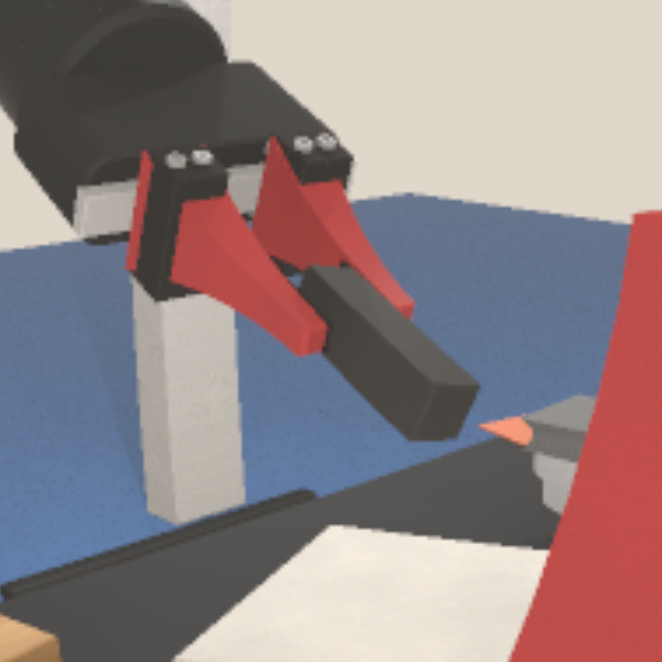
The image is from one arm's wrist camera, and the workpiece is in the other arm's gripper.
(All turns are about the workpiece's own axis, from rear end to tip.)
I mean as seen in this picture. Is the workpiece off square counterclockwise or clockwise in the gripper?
Clockwise
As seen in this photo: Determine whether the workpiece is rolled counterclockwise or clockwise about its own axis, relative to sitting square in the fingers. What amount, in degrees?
14° clockwise
